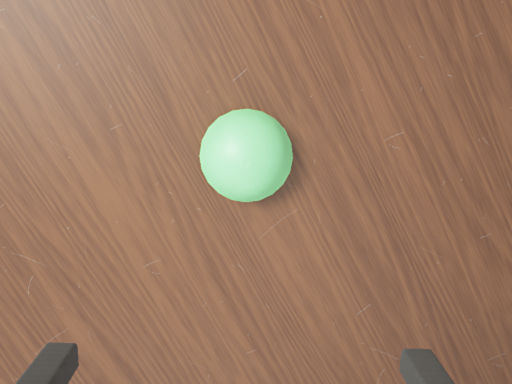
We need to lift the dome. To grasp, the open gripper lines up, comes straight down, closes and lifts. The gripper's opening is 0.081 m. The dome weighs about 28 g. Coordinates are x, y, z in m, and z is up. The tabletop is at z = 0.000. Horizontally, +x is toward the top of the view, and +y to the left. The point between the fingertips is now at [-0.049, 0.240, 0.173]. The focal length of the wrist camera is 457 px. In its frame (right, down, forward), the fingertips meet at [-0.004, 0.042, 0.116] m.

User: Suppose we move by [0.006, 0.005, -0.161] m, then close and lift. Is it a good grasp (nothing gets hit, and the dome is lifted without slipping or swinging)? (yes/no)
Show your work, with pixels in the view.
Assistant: Open fingertips: [166, 190] and [303, 194]
Their height above the table: 0.011 m
Way in: clear.
The fingers overlap it by 0.010 m from their tips.
They only catch its edge, so the first finger pushes it aside.
Answer: no

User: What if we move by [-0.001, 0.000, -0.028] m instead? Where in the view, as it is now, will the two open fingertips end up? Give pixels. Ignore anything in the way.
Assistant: [111, 307] and [370, 312]

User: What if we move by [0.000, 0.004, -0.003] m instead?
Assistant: [67, 347] and [380, 352]

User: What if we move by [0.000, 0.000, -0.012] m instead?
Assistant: [94, 330] and [386, 335]
